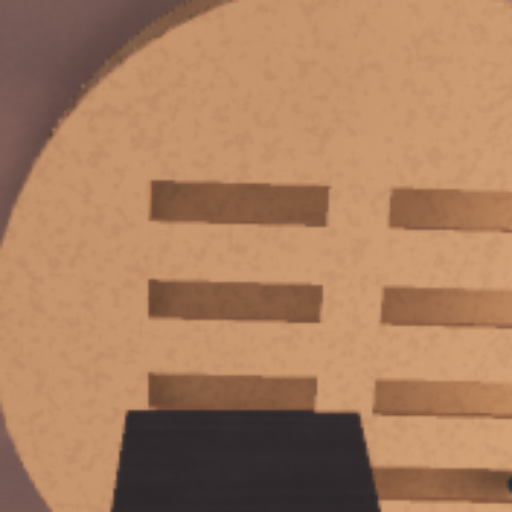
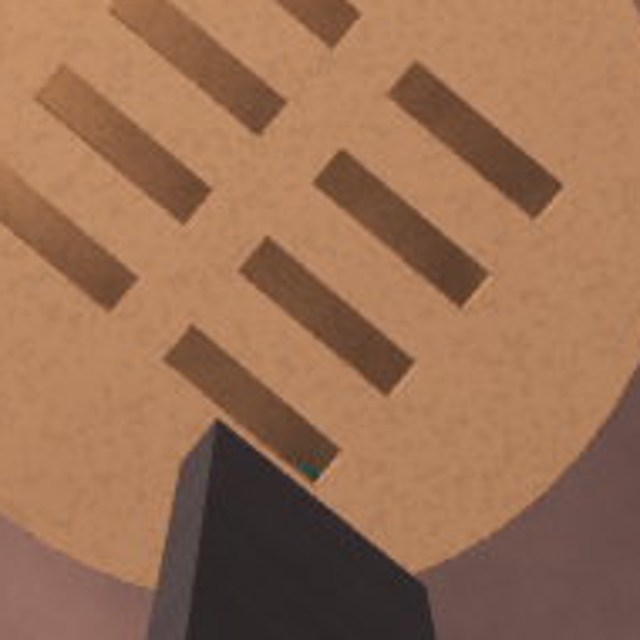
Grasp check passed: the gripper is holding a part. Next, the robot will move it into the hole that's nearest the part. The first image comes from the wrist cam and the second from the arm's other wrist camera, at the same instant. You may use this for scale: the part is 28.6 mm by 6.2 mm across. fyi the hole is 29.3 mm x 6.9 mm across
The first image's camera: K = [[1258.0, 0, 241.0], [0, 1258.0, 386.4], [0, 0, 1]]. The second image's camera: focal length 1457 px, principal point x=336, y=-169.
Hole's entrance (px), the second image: x=328, y=317
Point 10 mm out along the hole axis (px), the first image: x=235, y=322
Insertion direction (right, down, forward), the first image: [-0.01, -0.40, 0.92]

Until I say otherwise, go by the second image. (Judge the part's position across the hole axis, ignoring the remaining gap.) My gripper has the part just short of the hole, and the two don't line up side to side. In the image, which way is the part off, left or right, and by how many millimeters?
Left, 3 mm

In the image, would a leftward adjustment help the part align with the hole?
No
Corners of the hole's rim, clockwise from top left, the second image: x=267, y=235, x=419, y=364, x=388, y=400, x=236, y=271
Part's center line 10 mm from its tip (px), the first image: x=243, y=471
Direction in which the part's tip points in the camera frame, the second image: [-0.03, 0.04, 1.00]
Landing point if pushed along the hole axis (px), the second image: x=308, y=337
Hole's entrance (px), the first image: x=235, y=301
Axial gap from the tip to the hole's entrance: 59 mm
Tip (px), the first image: x=242, y=432
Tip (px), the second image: x=303, y=524
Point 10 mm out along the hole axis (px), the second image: x=328, y=340
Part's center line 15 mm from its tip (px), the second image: x=304, y=592
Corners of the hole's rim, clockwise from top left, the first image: x=148, y=279, x=323, y=284, x=320, y=323, x=148, y=318

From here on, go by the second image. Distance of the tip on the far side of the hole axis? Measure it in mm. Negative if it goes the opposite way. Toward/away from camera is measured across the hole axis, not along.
3

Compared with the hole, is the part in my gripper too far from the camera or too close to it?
It's too far from the camera.
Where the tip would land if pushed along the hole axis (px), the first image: x=237, y=279
